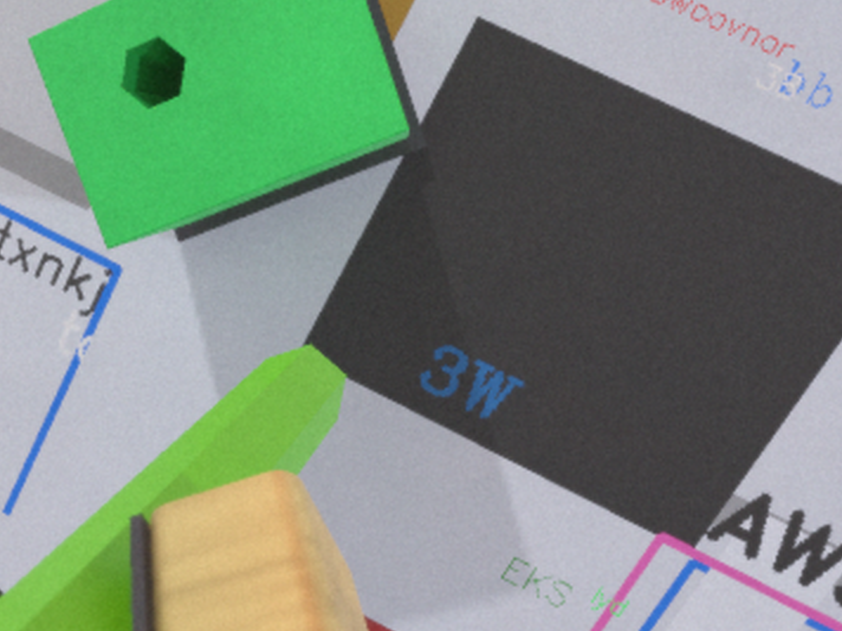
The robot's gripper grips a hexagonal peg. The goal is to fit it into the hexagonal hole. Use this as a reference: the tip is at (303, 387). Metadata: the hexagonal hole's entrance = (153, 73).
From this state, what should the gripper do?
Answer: Swing the hexagonal peg's rear end 8 degrees right and 4 degrees up in the image, pivoting on its tip. Move the hexagonal peg 24.2 mm left and 31.5 mm up in the image. Then push it straight in.
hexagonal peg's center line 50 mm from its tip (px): (106, 607)

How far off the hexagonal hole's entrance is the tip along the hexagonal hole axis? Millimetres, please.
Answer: Can't tell exactly when looking along the axis: probably 38 to 54 mm. A look from the side would settle it.
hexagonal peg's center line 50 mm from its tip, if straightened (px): (226, 566)
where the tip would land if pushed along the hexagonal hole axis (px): (331, 322)
